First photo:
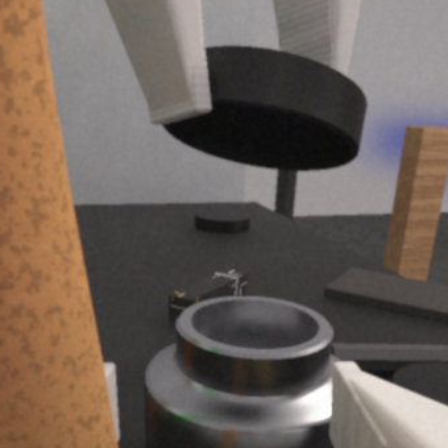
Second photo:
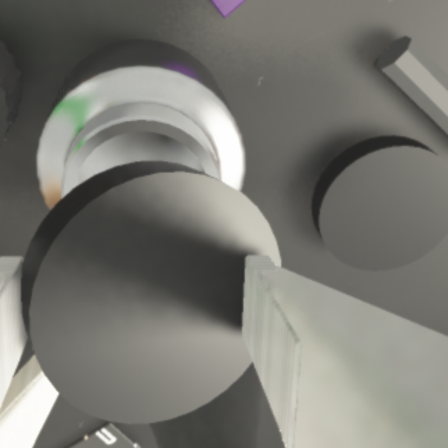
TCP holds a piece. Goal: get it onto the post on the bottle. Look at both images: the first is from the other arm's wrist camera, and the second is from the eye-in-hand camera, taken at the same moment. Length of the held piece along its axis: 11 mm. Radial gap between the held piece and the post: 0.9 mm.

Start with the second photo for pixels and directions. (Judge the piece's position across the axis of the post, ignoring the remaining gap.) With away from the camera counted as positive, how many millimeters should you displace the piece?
3 mm

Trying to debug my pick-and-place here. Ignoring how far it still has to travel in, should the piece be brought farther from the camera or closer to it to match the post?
Farther

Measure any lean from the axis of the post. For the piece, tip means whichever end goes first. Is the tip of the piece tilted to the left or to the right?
The tip is tilted to the left.

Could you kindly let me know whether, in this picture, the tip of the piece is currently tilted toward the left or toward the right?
The tip is tilted toward the left.

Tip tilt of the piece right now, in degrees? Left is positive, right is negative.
+20°

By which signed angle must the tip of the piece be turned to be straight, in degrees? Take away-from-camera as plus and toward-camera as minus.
-10°
